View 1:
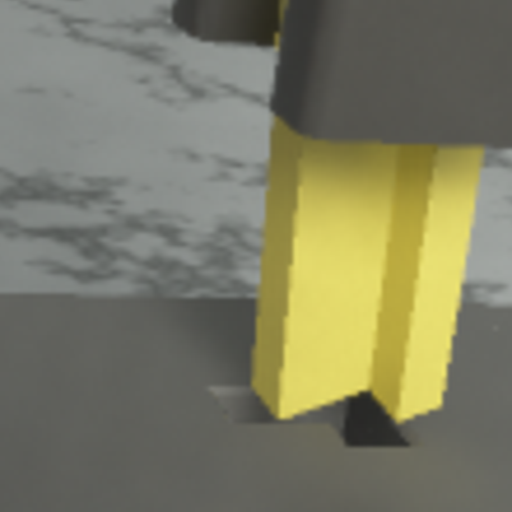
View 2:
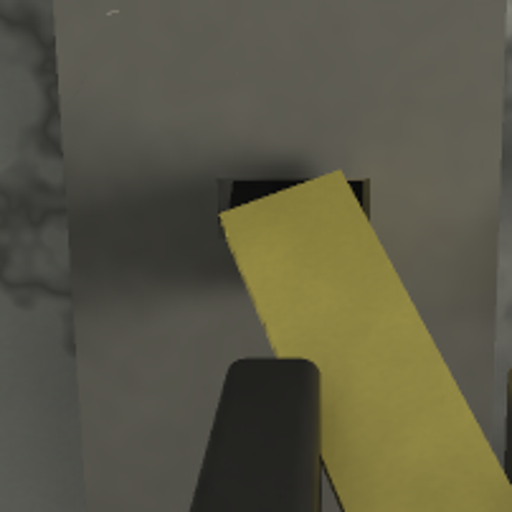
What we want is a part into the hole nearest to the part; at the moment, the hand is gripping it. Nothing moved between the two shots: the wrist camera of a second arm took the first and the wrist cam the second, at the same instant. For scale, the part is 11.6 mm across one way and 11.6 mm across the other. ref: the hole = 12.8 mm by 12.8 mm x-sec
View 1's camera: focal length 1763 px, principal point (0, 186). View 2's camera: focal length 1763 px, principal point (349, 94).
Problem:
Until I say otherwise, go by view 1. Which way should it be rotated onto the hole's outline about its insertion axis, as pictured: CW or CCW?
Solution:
CW
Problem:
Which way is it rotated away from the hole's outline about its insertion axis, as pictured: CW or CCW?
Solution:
CCW
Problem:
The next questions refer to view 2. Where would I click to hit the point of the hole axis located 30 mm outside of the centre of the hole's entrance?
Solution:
(283, 423)
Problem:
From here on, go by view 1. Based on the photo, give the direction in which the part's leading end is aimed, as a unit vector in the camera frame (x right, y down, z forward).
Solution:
[0.03, 0.79, 0.61]
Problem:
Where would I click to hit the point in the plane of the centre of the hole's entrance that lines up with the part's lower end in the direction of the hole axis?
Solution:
(327, 404)
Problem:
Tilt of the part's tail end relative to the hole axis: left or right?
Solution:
left
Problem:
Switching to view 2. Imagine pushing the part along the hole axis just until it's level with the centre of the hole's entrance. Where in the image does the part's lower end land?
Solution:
(294, 229)
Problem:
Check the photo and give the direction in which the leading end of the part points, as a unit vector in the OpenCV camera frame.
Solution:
[-0.30, -0.52, 0.80]
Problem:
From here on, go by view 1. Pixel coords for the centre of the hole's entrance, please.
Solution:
(305, 404)
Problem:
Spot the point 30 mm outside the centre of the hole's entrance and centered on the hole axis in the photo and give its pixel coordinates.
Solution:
(370, 20)
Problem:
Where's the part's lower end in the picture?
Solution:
(332, 379)
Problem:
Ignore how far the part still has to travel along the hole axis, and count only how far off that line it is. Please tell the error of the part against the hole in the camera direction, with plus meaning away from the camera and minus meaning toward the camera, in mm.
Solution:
+1 mm
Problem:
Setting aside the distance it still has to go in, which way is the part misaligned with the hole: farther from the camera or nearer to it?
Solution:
Farther
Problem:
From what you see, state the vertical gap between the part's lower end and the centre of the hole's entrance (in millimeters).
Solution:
2
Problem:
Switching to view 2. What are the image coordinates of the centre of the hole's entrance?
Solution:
(294, 246)
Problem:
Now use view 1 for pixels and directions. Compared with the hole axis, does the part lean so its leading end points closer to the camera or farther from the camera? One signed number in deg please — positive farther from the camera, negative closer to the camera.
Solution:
+20.7
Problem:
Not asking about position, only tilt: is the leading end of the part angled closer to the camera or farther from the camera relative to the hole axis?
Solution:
farther
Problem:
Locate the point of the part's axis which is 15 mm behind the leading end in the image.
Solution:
(349, 226)
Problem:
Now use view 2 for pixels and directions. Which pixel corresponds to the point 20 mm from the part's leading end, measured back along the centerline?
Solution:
(361, 382)
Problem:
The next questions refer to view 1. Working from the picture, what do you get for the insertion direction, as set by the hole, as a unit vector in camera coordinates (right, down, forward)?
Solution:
[-0.10, 0.94, 0.32]
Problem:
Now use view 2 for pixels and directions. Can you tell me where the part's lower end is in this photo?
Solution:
(293, 239)
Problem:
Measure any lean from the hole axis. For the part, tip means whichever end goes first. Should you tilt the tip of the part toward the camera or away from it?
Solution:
away
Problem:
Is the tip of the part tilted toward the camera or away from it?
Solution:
toward
